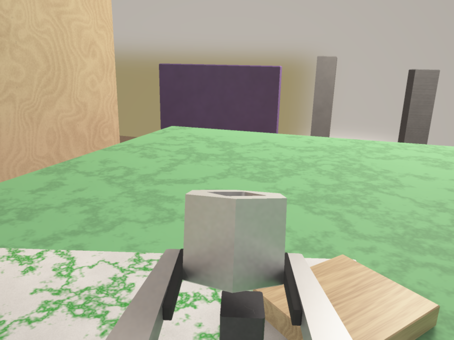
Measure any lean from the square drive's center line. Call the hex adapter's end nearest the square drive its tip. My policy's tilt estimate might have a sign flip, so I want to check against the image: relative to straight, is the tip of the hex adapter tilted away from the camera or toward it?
The tip is tilted toward the camera.

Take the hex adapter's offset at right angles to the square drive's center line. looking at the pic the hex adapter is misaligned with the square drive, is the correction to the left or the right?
to the right

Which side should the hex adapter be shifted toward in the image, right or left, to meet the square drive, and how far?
Right, 3 mm
